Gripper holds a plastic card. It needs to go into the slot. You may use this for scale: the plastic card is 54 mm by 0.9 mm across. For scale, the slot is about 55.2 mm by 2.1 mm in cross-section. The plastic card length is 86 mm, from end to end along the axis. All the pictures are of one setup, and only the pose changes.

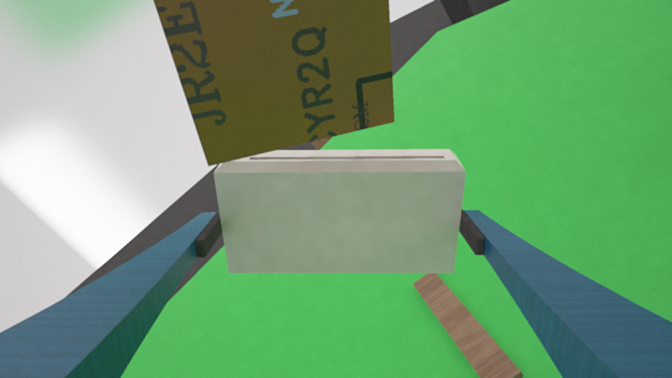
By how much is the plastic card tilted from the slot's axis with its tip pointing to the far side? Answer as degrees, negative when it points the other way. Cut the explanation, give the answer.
9
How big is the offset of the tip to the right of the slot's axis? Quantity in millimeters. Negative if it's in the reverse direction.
-11.7
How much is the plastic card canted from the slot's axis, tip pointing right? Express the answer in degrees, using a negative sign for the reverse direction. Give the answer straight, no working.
6
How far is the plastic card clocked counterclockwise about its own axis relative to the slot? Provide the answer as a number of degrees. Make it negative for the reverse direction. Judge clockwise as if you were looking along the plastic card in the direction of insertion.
17

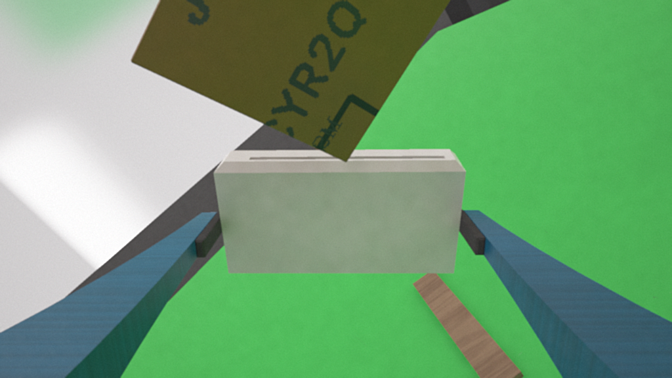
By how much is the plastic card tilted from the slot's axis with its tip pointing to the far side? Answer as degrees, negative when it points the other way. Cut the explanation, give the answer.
-8
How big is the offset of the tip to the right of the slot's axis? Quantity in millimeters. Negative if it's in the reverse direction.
-21.1
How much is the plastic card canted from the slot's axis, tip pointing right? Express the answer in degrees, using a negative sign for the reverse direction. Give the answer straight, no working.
-34
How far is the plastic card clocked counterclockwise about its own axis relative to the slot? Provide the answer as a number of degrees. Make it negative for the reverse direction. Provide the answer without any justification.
32

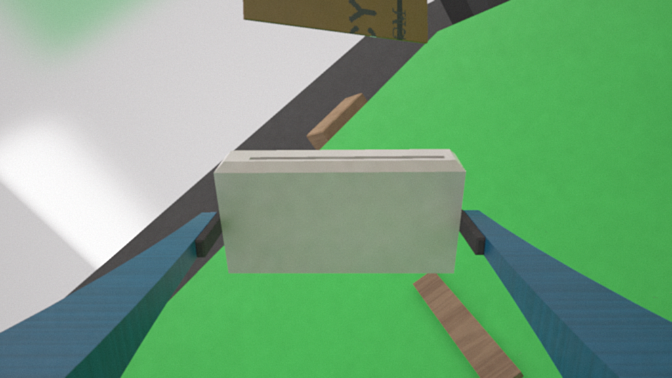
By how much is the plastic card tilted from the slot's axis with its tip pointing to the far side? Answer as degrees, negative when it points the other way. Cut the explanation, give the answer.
-22
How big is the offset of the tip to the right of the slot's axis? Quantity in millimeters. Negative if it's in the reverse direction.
-0.3
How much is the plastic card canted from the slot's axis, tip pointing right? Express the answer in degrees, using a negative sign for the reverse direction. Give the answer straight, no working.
0
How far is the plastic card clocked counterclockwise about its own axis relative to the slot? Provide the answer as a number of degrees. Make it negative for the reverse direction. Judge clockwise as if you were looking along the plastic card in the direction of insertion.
28

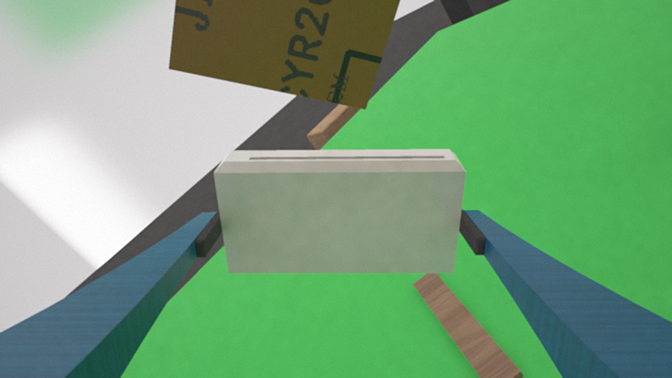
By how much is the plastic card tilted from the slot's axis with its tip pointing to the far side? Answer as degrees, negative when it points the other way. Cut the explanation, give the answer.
3
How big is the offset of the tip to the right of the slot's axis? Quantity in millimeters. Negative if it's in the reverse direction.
-19.2
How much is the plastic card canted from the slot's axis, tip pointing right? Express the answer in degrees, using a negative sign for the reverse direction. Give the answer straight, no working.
-16
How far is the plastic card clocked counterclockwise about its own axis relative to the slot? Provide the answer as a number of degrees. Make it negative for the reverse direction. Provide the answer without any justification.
15

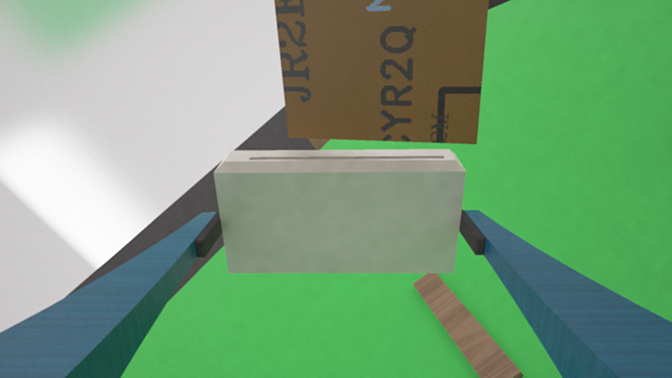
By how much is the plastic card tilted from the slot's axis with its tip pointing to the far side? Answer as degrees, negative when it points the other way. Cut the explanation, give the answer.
-1
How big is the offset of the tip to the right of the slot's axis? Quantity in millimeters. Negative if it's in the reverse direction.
8.7
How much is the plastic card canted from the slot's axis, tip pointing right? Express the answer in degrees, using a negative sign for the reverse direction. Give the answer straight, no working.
2
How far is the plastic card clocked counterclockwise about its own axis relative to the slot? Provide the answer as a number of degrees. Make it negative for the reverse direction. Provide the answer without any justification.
-14

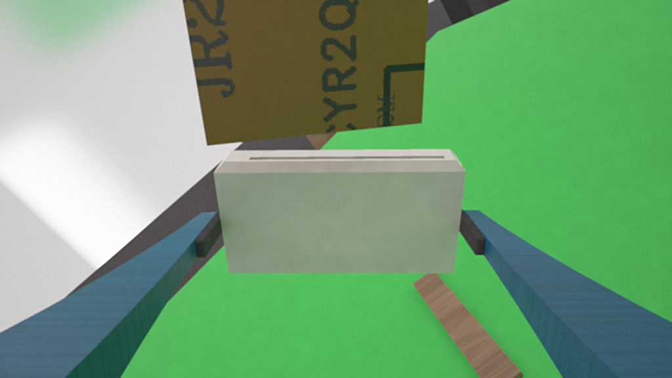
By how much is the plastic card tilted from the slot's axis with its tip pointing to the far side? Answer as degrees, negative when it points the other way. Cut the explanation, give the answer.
0
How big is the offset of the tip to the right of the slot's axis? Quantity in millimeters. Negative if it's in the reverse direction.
-7.1
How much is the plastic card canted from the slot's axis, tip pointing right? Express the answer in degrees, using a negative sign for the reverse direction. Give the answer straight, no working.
1
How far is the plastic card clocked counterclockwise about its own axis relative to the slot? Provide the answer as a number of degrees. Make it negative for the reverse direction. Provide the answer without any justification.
15

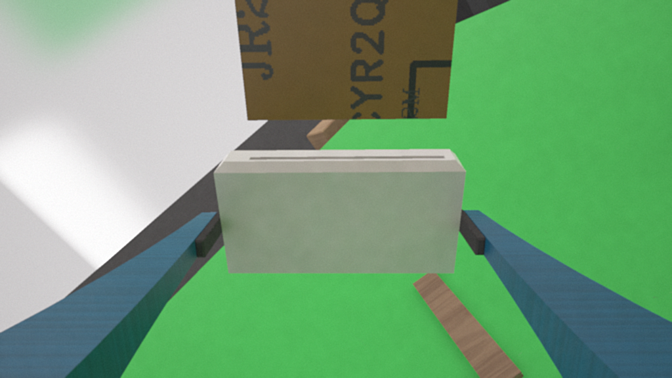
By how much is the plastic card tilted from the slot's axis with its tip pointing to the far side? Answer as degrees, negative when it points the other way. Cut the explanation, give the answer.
0
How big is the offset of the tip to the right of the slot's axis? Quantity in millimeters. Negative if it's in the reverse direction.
0.0
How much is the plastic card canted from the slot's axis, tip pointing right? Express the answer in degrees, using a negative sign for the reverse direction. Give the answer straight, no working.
0
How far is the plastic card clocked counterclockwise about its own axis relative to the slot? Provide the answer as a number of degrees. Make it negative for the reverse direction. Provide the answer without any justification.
0

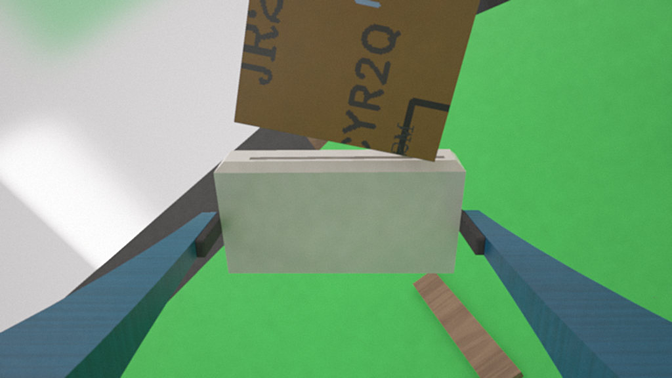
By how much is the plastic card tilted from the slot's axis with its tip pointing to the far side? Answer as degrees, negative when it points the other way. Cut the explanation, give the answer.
-7
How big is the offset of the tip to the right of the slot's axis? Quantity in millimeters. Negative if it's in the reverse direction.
-3.0
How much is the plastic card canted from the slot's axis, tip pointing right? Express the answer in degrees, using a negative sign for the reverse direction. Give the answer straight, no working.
-12
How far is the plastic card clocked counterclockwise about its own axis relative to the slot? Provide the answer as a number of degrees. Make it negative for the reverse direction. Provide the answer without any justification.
0
